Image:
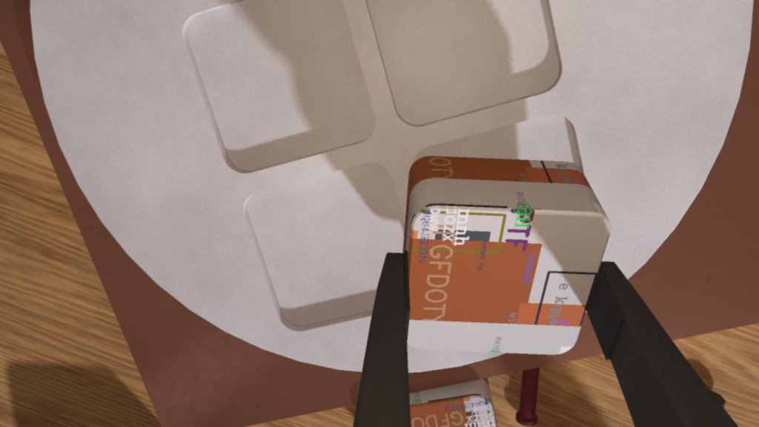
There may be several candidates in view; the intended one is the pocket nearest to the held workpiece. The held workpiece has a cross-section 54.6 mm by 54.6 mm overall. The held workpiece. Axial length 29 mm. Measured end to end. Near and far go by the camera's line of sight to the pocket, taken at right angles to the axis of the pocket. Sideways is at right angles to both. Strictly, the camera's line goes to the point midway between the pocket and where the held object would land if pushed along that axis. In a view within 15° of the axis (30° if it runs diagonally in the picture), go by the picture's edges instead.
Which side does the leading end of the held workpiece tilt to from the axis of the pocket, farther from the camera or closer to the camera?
Closer
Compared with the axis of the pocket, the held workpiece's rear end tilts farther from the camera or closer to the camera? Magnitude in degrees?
Farther, 18°
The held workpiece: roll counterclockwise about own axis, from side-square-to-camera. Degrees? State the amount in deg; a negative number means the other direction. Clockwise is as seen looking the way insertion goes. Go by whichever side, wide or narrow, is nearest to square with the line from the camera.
-19
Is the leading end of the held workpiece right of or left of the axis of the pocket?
Left
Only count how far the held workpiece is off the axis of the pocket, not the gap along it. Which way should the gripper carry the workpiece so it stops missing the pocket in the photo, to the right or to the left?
It should carry it to the right.
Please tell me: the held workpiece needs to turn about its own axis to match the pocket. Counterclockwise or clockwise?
Counterclockwise
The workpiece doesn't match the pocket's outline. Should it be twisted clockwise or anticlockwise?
anticlockwise
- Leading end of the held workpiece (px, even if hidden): (486, 230)
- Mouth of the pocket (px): (505, 208)
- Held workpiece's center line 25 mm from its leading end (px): (497, 278)
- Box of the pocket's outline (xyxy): [406, 108, 602, 298]
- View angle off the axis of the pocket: 17°
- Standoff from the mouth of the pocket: 16.0 mm
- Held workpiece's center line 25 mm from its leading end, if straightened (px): (493, 255)
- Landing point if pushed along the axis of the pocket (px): (482, 217)
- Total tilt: 19°
